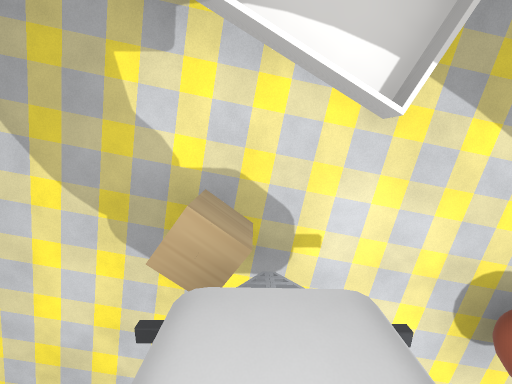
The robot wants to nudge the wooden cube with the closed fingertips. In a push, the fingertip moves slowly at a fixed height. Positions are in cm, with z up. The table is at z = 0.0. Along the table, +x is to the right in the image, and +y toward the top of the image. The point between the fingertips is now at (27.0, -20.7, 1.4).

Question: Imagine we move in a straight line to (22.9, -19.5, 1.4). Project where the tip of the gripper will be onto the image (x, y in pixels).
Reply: (208, 261)

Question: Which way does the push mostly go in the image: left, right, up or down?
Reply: left

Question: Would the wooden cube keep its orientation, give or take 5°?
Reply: No.

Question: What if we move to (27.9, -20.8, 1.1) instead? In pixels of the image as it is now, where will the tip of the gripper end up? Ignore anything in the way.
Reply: (281, 276)
